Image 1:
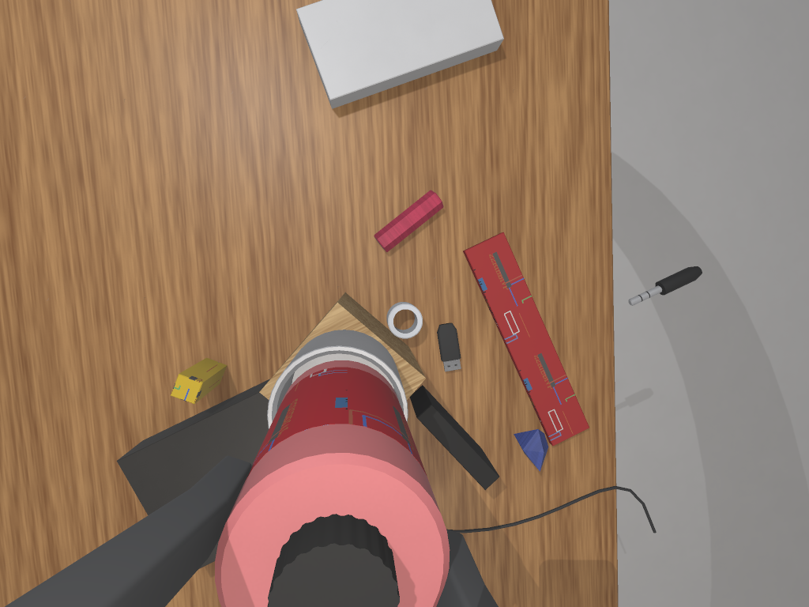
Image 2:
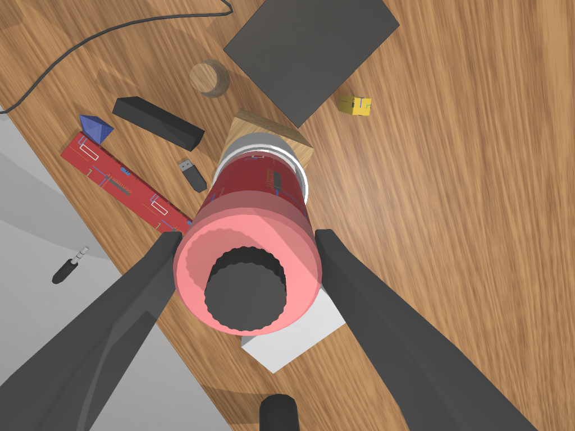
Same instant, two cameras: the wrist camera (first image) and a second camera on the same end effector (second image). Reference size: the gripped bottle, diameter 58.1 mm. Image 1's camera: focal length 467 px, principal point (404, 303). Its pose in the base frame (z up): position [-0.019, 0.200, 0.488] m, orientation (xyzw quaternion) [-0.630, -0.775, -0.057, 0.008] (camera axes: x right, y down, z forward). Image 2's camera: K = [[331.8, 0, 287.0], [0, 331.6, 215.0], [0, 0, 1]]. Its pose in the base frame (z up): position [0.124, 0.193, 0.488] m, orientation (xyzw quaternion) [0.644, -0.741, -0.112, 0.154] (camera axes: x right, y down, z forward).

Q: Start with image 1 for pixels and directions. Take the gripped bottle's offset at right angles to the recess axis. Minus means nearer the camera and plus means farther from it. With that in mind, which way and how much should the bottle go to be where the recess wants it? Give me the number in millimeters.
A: -1.0 mm
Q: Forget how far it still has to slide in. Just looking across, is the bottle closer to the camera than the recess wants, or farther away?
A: farther away
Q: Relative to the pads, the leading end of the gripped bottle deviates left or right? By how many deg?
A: Left, 4 degrees
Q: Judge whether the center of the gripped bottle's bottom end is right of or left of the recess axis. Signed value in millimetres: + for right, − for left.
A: 1.5
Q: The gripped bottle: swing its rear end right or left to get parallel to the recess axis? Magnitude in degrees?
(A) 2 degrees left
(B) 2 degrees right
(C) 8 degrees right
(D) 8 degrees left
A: A
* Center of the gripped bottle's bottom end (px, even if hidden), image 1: (341, 418)
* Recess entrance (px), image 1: (338, 415)
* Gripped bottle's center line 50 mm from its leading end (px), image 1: (339, 462)
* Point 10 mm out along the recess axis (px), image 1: (337, 422)
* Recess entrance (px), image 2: (260, 192)
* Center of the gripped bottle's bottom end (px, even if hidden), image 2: (258, 191)
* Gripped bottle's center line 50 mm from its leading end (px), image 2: (255, 218)
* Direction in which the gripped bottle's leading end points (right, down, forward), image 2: [-0.04, -0.37, 0.93]
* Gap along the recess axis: 1.2 mm
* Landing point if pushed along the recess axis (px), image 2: (258, 191)
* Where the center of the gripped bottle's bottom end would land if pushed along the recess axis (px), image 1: (341, 417)
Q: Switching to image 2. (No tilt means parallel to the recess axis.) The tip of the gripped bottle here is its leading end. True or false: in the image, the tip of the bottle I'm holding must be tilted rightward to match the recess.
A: False
